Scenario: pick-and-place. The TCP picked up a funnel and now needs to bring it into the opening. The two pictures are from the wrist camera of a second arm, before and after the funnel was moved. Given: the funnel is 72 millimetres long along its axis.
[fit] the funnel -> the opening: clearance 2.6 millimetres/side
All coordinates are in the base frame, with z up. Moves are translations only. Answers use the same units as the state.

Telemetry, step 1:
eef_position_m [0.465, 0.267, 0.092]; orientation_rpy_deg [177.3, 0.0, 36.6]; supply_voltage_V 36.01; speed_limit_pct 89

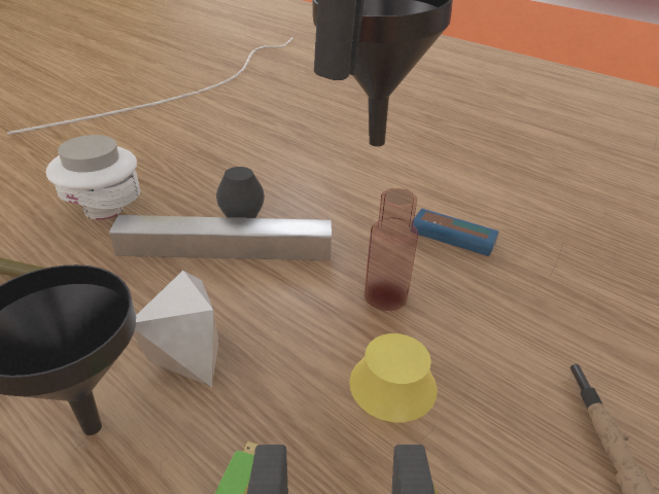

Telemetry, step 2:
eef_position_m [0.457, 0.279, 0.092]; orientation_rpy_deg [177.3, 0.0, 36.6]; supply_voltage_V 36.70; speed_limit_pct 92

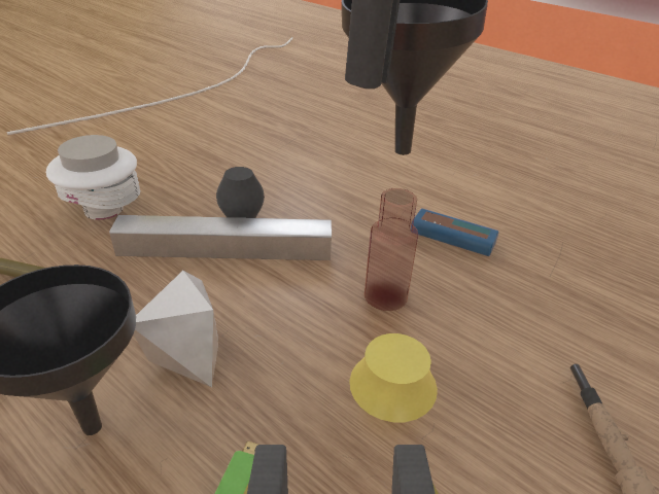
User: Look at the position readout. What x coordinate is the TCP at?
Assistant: 0.457 m

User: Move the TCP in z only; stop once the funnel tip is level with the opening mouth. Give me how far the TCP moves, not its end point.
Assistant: [0.000, 0.000, -0.026]
